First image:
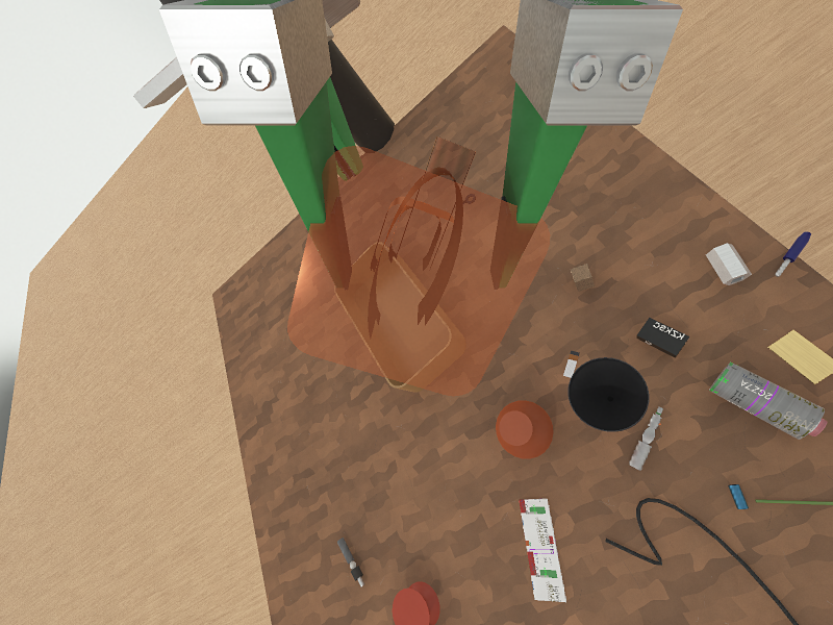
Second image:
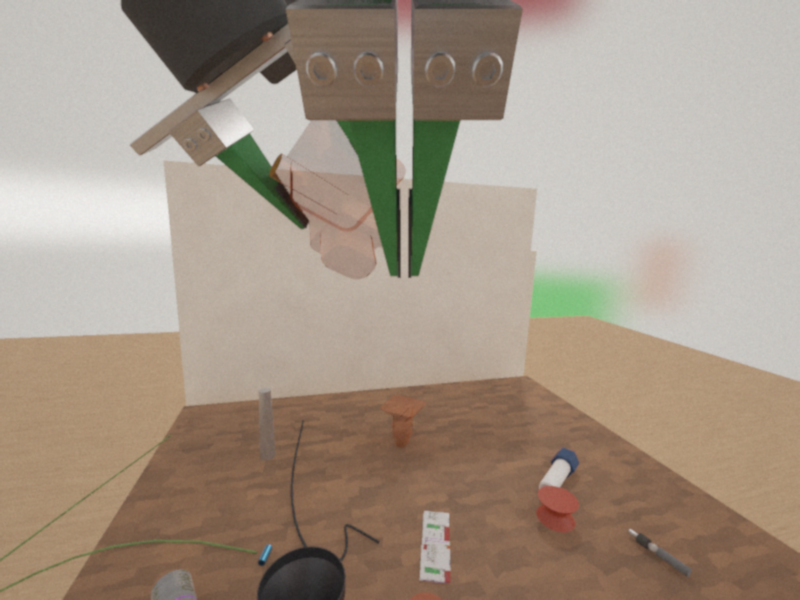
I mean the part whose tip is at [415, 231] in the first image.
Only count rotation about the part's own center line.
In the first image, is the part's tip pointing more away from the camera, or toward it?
away
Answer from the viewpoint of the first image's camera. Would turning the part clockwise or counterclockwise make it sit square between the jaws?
counterclockwise
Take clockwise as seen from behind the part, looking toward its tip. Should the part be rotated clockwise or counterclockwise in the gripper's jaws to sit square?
counterclockwise
